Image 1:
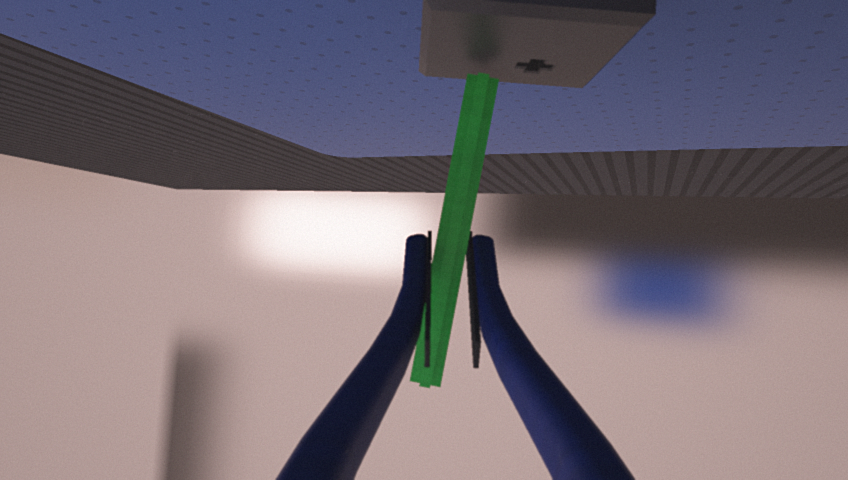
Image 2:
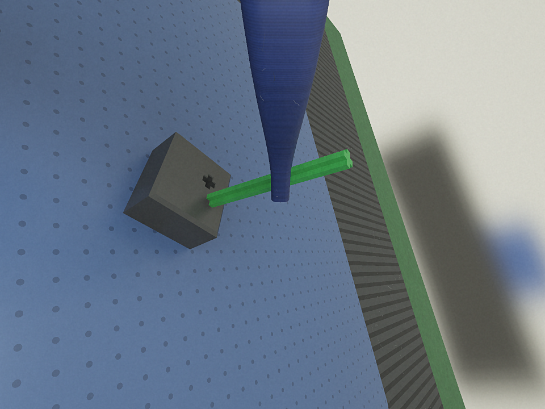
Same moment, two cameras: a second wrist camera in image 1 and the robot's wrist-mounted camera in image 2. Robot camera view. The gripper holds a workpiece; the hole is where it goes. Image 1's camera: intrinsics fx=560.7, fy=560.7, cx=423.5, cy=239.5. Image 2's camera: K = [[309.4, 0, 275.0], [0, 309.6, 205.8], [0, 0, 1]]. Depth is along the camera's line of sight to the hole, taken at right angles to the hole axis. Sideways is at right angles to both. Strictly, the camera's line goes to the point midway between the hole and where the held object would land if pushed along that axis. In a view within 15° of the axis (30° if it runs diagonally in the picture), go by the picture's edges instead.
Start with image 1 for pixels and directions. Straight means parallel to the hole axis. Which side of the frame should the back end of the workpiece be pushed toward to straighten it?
Right
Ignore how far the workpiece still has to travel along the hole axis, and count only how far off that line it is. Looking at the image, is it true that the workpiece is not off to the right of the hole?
Yes
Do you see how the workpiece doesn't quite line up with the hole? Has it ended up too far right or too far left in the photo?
It's ended up too far left.
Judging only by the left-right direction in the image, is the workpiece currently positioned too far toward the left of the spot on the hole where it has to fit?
Yes
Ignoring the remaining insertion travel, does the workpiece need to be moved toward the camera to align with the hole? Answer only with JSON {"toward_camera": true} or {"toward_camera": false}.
{"toward_camera": true}
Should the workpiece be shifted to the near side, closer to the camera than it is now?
Yes
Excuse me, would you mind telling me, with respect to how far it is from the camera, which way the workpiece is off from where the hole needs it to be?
Too far from the camera
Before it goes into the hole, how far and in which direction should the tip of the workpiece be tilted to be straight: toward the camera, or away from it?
4° away from the camera
